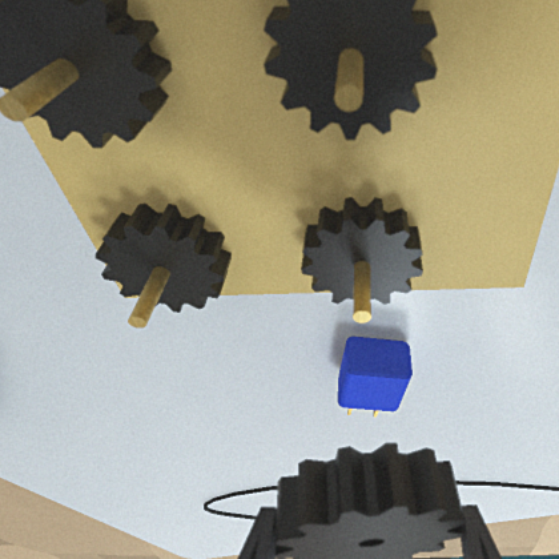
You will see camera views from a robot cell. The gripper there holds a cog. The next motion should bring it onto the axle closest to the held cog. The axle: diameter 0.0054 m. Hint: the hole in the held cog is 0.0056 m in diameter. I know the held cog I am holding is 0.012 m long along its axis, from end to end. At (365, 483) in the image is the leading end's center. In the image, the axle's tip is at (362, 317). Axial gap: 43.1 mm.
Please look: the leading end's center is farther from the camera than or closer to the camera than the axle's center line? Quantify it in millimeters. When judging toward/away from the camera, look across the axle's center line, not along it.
farther, 7 mm
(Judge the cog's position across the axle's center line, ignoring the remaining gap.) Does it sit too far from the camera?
Yes.
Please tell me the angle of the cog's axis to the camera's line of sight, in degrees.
70°
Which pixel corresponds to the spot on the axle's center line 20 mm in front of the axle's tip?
(361, 377)
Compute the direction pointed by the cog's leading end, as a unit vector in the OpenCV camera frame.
[-0.10, -0.65, 0.75]
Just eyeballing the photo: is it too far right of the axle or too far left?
It's too far right.
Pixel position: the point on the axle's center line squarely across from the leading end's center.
(361, 471)
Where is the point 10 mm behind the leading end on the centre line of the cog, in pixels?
(370, 533)
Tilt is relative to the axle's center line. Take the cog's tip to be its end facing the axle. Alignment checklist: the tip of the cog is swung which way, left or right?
left
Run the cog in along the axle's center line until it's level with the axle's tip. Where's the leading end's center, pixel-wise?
(365, 331)
